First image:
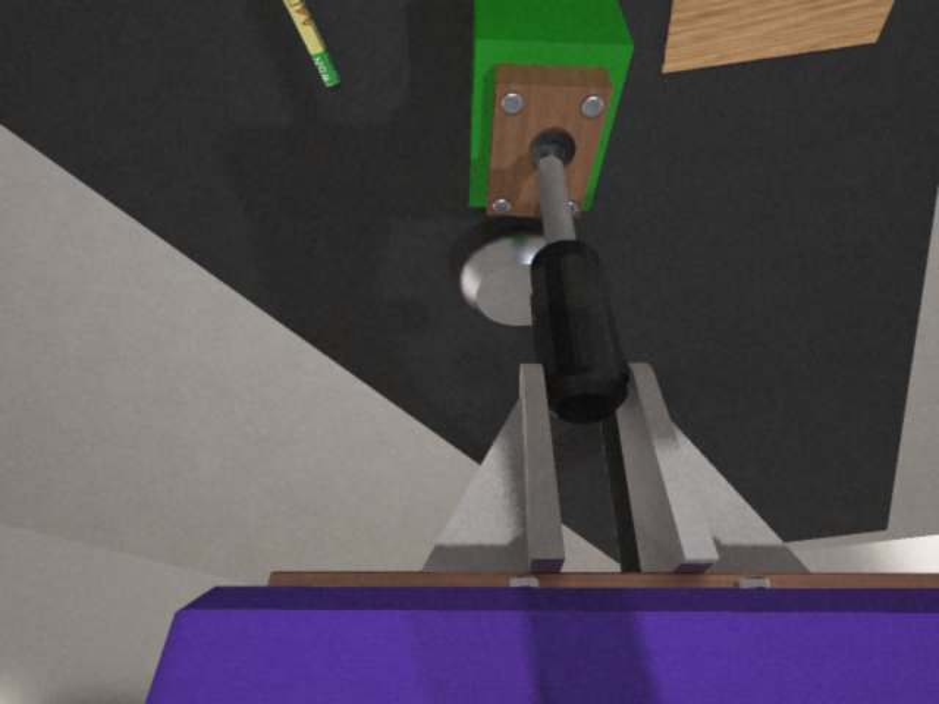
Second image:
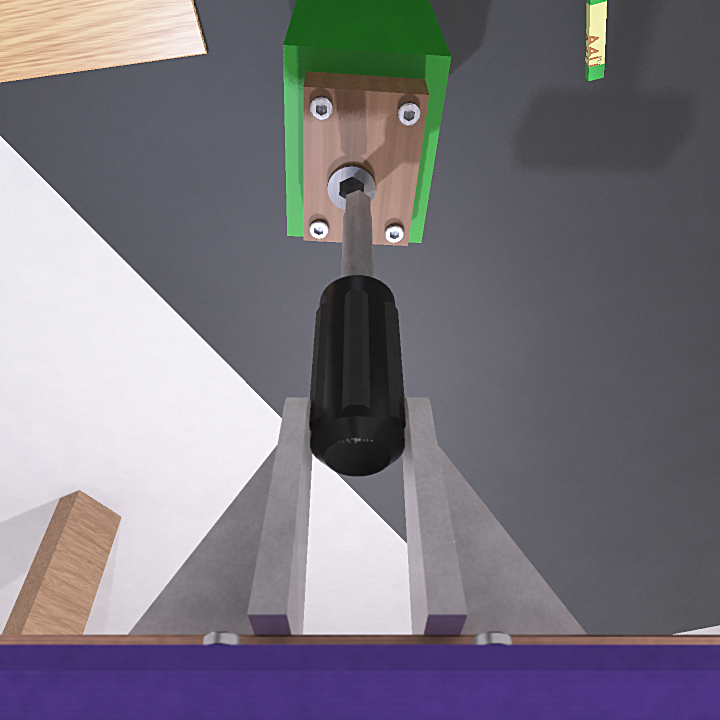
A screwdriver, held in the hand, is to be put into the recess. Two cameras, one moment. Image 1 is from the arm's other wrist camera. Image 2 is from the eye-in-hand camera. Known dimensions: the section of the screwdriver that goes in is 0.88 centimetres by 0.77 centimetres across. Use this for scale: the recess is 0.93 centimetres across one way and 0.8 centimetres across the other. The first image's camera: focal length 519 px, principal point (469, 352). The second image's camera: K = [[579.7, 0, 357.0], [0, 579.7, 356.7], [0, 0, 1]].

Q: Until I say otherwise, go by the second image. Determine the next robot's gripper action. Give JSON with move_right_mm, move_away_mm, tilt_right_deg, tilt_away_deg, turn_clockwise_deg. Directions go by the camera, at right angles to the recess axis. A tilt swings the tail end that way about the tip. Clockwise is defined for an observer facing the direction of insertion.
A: {"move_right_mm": -1.9, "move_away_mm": 0.0, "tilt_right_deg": 0, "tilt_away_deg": -2, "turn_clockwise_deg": -2}
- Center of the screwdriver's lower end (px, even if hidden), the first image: (549, 165)
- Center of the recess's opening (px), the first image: (552, 151)
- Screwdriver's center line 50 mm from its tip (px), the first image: (564, 265)
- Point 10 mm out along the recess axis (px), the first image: (555, 169)
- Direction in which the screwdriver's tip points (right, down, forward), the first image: [0.01, -0.79, 0.62]
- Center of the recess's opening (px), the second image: (351, 189)
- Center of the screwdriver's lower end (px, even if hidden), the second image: (357, 201)
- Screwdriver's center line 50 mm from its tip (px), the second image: (357, 303)
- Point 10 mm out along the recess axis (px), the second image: (351, 204)
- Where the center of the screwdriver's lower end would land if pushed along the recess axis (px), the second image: (357, 189)
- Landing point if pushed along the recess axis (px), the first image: (547, 151)

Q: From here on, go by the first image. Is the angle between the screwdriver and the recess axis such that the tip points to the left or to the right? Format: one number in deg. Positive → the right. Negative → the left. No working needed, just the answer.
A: -1
